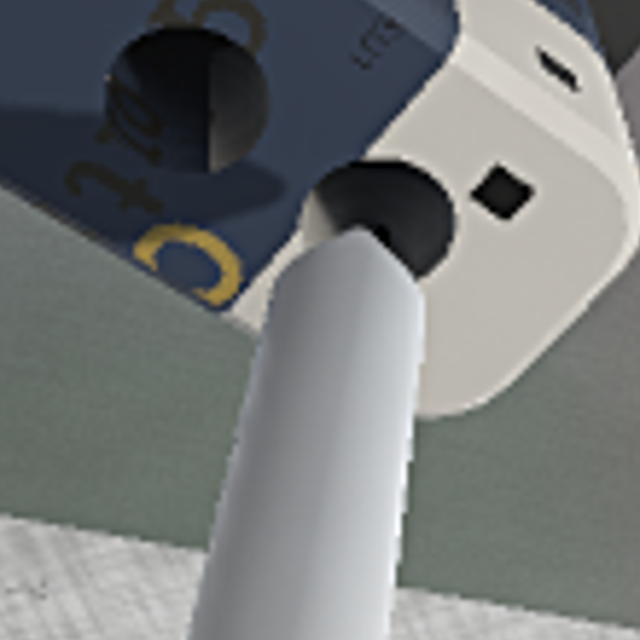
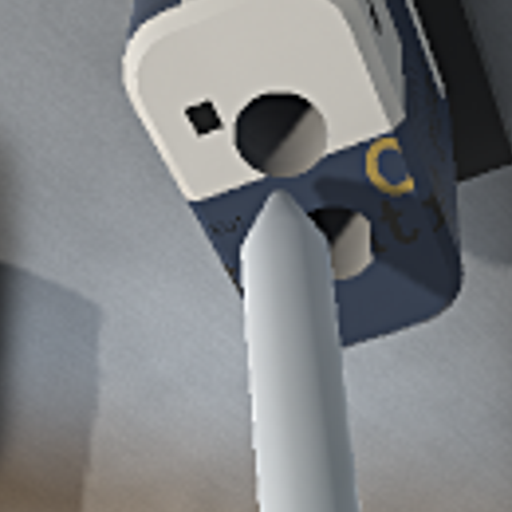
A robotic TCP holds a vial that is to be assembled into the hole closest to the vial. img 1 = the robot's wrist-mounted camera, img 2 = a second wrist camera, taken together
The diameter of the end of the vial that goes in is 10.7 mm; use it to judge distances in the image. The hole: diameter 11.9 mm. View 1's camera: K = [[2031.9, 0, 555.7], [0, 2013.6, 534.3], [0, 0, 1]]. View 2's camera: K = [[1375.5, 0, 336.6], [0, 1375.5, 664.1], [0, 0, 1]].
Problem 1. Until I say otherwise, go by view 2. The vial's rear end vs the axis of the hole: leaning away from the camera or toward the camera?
Away
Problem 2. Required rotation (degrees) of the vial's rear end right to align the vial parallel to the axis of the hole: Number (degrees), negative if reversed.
-5
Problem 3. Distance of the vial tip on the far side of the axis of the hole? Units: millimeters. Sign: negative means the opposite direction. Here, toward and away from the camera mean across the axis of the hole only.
+3.7
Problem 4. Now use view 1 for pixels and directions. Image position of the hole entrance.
(378,225)
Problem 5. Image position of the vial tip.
(359,244)
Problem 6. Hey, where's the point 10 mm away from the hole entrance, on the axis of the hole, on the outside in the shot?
(386,297)
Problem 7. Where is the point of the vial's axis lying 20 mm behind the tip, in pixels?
(332,393)
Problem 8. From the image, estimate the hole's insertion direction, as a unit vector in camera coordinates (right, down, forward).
[-0.12, -0.64, 0.76]
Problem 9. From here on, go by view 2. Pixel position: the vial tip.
(279,198)
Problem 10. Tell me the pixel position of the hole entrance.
(280,135)
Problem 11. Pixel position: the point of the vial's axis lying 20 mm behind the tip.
(291,316)
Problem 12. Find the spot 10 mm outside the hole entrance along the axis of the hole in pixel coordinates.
(278,182)
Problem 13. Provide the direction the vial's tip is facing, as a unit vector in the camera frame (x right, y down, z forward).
[-0.09, -0.86, 0.50]
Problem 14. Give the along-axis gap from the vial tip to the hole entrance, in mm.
7.9
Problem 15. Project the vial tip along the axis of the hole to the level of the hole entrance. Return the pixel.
(281,161)
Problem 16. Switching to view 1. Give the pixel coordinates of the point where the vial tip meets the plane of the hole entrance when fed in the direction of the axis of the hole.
(354,189)
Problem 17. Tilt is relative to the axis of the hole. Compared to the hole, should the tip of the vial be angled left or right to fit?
Left.
